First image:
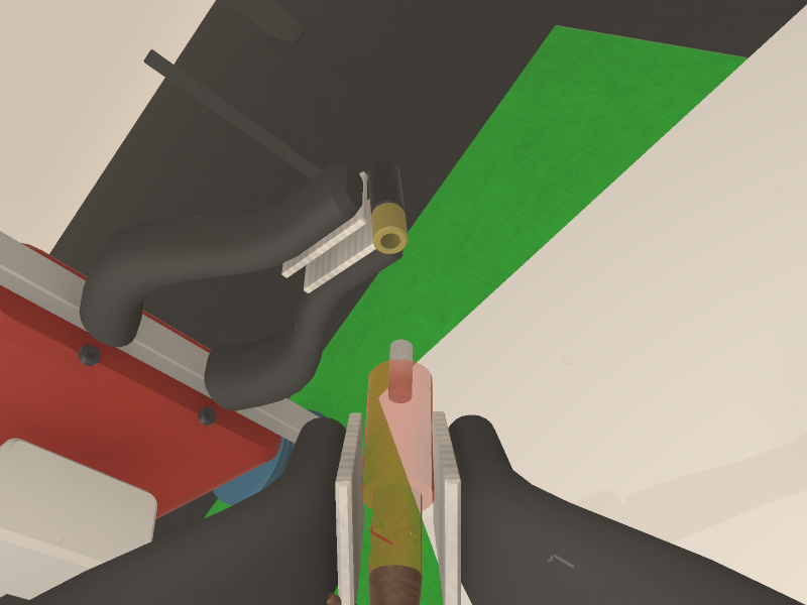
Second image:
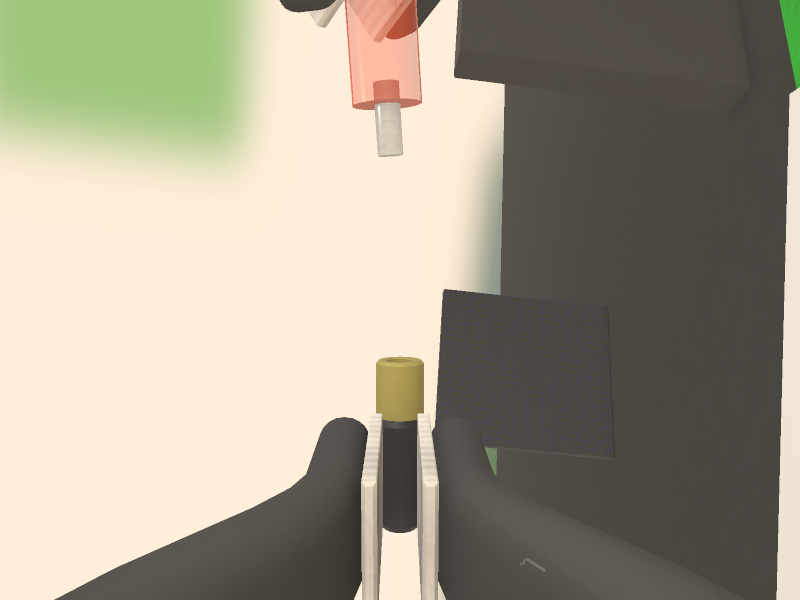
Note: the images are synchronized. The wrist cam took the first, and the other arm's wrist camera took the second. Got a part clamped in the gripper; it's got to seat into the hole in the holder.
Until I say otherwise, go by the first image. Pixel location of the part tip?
(401,346)
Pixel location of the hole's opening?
(390,241)
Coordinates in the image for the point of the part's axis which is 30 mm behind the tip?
(396,520)
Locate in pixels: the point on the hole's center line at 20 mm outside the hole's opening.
(398,315)
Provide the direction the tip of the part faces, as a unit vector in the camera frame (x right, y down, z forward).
[0.02, -0.69, 0.72]
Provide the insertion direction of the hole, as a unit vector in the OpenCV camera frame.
[-0.08, -0.69, 0.72]
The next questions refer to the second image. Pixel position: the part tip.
(390,155)
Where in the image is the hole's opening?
(399,359)
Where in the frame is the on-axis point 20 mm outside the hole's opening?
(399,217)
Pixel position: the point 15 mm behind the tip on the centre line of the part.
(383,43)
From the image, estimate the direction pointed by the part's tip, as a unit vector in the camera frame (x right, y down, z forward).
[0.06, 0.99, 0.13]
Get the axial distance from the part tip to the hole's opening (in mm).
28.6 mm
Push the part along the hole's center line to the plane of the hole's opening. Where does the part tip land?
(390,358)
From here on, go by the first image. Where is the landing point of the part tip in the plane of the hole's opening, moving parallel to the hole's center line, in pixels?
(390,234)
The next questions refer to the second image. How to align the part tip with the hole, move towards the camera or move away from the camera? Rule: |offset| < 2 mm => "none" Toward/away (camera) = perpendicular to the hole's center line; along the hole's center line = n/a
none
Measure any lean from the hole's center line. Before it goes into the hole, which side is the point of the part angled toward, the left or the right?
It's angled toward the right.
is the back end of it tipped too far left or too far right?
left
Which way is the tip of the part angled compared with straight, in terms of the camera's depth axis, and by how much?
Away from the camera, 4°
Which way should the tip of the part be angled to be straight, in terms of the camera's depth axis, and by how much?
Toward the camera, 4°
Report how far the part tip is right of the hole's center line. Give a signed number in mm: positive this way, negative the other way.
-1.3
